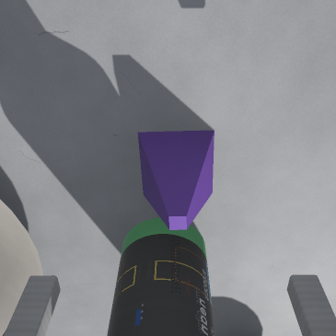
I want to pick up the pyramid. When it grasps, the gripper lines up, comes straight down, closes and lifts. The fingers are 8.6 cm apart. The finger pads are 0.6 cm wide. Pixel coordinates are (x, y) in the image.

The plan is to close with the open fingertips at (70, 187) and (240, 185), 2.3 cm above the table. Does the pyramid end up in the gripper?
Yes.
